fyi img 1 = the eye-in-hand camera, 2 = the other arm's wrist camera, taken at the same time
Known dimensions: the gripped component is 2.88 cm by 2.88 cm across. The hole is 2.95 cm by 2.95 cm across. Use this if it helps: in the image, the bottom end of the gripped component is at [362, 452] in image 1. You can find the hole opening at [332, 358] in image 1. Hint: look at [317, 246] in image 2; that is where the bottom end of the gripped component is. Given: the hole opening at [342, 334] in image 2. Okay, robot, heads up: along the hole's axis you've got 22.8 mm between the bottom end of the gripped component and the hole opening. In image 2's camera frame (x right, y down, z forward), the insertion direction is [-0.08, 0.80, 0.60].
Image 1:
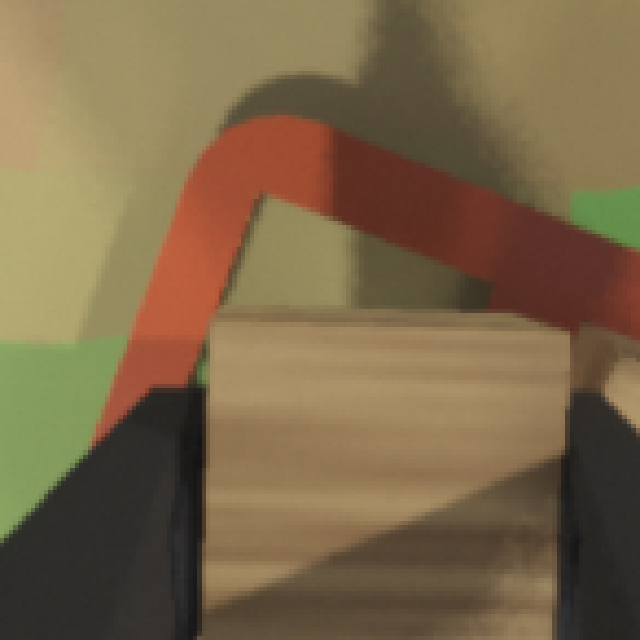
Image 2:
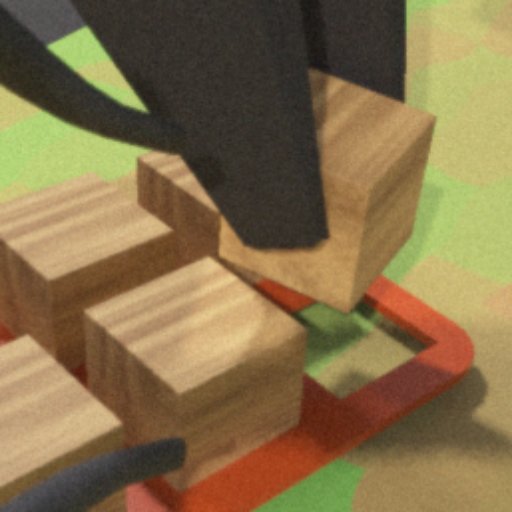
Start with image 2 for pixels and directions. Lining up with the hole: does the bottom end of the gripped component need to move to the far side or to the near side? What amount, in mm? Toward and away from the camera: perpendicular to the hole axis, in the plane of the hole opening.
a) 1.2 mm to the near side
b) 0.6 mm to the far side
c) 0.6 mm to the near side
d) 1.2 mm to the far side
d

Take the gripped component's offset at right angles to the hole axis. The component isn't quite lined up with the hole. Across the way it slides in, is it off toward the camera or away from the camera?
toward

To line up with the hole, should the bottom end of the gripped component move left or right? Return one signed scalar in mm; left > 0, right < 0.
-7.1

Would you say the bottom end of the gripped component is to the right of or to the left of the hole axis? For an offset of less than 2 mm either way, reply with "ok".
Left

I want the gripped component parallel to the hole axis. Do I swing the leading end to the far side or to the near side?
Near side

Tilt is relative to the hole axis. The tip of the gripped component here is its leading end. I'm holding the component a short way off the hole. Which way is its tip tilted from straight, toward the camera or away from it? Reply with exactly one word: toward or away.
away

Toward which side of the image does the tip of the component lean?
Left

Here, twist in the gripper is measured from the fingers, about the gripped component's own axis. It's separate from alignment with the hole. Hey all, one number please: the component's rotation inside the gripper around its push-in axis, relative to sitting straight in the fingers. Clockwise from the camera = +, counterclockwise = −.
2°

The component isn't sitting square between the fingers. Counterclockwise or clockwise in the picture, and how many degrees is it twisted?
Clockwise, 2°

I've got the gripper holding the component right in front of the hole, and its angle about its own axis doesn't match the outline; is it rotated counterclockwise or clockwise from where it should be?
It's rotated 19° counterclockwise from where it should be.

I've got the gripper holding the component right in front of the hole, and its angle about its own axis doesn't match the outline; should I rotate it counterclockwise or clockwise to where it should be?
Rotate it 19° clockwise.
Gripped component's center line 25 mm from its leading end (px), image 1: [379, 496]
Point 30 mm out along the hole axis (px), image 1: [322, 405]
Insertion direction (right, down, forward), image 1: [0.02, -0.17, 0.99]
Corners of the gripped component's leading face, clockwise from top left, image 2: [219, 256], [291, 186], [411, 236], [347, 314]
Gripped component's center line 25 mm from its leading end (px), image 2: [332, 143]
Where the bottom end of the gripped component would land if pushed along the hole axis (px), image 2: [309, 334]
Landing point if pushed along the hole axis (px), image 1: [364, 410]

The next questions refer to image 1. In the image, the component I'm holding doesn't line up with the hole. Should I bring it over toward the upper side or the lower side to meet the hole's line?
upper

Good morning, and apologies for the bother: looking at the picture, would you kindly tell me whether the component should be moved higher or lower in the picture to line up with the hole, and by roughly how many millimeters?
Higher, by 6.1 mm
